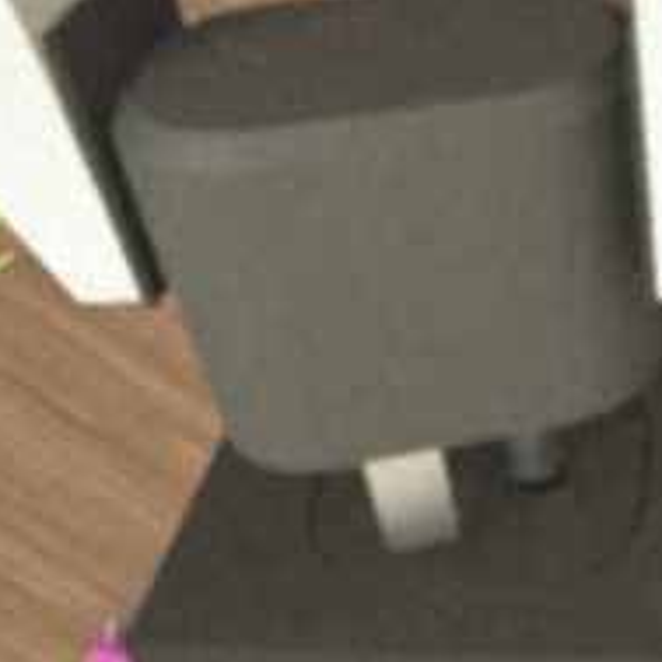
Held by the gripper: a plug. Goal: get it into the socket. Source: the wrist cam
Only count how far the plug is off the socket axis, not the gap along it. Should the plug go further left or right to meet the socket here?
right
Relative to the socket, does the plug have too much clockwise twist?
No.
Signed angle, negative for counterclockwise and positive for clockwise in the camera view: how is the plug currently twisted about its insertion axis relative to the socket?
-15°
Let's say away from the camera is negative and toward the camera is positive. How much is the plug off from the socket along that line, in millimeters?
+3.8 mm
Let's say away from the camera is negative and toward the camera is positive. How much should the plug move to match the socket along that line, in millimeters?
-3.8 mm
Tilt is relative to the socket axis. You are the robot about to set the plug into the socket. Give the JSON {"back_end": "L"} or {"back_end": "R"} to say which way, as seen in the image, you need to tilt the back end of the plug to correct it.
{"back_end": "R"}
